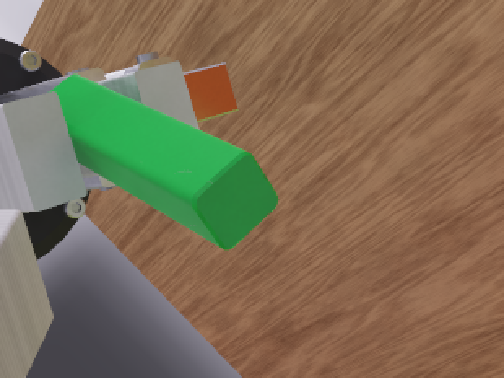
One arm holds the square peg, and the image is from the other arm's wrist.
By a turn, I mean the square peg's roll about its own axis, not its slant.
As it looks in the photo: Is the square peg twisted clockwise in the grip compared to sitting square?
no

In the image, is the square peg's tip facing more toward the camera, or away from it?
toward

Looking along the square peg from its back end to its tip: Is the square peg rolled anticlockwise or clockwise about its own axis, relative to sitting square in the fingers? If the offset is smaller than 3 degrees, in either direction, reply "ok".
clockwise
